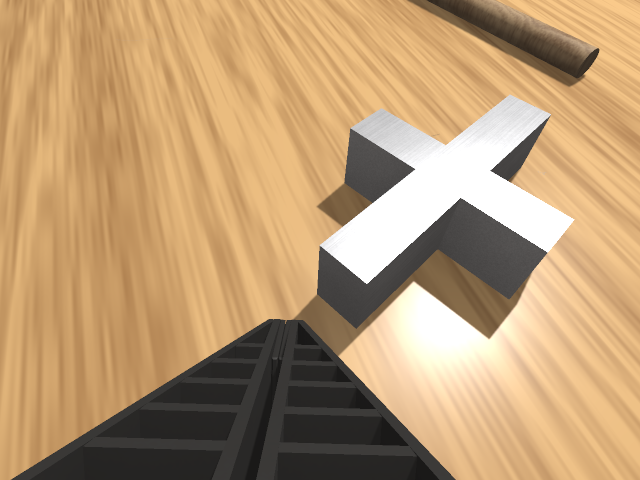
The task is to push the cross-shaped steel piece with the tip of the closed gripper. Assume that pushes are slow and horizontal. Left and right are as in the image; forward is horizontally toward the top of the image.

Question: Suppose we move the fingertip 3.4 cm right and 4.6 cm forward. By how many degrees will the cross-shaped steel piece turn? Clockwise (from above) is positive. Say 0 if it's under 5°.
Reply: 8

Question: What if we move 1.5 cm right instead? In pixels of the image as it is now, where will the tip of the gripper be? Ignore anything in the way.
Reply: (334, 342)
